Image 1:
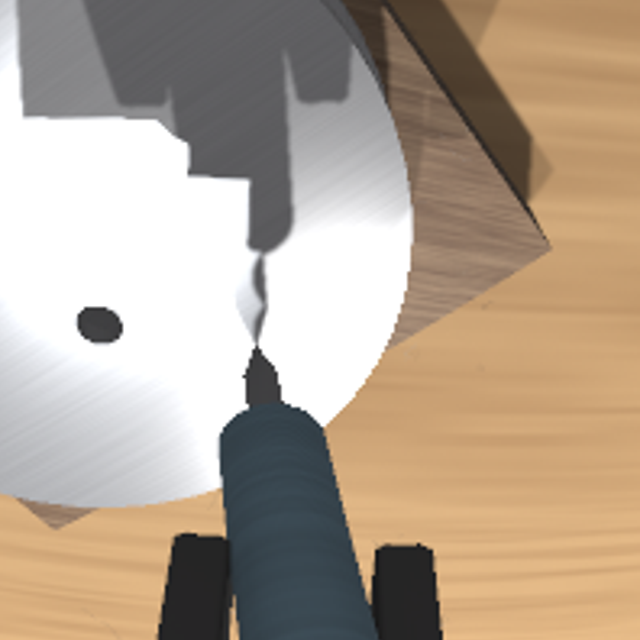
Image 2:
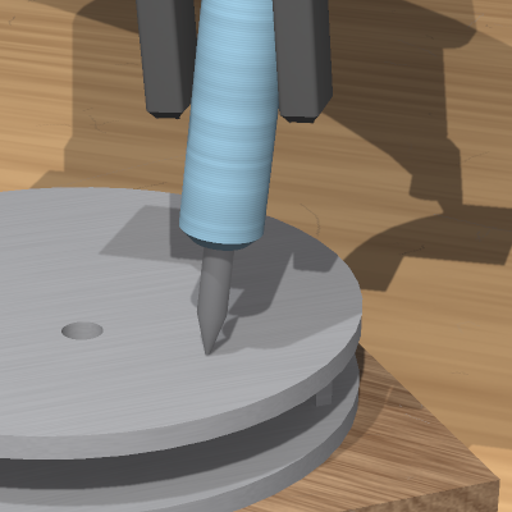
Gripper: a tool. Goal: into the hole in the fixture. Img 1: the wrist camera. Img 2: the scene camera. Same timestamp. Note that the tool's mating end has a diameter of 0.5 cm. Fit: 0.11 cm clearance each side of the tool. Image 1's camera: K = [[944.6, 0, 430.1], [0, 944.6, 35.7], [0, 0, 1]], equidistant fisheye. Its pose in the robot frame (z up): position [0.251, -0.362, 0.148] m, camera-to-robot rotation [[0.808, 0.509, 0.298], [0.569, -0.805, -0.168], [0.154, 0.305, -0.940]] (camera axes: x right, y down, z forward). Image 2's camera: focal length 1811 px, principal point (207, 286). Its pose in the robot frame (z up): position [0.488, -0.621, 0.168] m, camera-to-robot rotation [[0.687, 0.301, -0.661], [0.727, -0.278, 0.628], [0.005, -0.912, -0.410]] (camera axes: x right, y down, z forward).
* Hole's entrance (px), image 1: (99, 325)
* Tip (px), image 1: (256, 347)
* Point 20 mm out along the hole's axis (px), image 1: (77, 413)
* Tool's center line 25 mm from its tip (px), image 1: (274, 456)
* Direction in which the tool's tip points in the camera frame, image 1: [-0.24, -0.27, 0.93]
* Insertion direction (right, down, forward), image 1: [-0.15, -0.31, 0.94]
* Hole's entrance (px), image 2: (82, 330)
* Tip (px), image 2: (207, 354)
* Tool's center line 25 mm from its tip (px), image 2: (222, 214)
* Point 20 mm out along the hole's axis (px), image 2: (79, 222)
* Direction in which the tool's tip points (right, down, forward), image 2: [-0.10, 0.91, 0.39]
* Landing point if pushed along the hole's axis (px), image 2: (207, 355)
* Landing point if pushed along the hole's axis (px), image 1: (256, 346)
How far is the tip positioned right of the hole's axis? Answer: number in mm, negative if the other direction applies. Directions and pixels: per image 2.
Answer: +21.0
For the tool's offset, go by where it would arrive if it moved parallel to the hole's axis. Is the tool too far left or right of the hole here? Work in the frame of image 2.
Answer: right
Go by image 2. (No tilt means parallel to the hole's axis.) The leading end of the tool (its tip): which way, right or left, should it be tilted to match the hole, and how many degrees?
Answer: Right, 5°
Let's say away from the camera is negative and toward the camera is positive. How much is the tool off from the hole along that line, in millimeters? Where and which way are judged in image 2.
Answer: +10.0 mm
